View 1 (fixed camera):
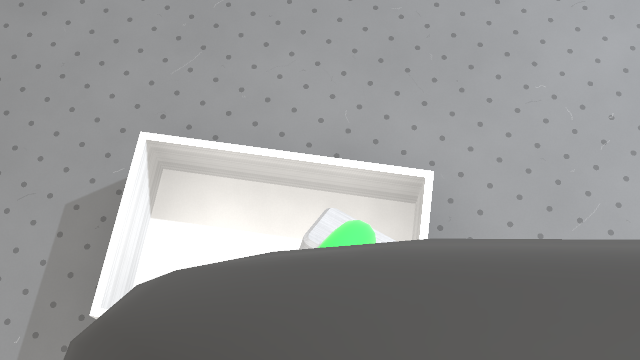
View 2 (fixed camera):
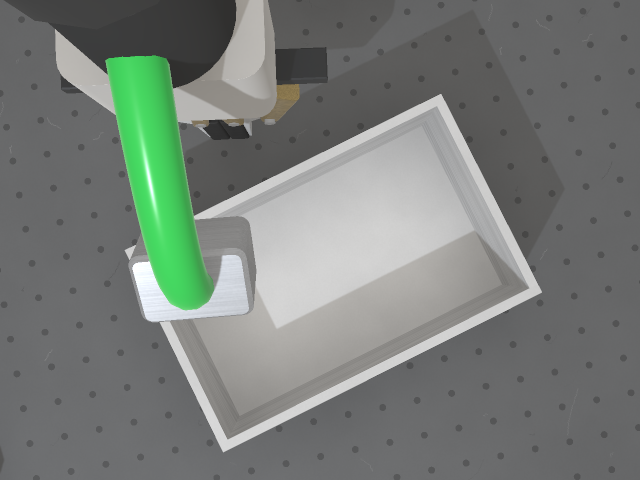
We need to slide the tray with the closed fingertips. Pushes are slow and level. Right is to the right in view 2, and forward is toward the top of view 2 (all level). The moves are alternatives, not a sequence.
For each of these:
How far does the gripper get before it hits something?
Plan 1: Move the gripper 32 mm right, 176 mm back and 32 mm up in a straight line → About 27 mm
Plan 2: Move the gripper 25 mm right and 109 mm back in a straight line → About 25 mm
